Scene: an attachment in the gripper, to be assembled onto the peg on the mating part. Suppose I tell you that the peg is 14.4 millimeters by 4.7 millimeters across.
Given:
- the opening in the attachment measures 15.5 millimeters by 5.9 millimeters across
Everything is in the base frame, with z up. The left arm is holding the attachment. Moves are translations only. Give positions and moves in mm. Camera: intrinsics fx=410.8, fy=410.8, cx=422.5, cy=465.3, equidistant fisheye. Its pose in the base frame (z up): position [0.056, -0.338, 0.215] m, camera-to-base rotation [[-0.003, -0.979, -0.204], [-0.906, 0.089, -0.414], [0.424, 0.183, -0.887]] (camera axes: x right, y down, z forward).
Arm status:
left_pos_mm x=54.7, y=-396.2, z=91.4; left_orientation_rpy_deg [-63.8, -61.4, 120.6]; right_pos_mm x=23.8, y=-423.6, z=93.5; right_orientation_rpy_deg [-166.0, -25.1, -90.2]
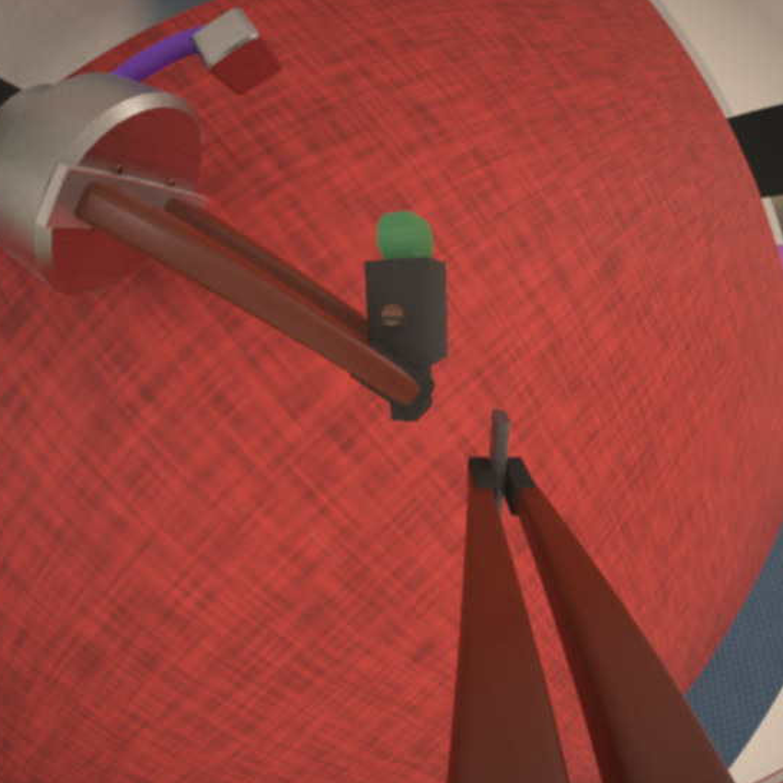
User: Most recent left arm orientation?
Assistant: [-63.8, -61.4, 120.6]
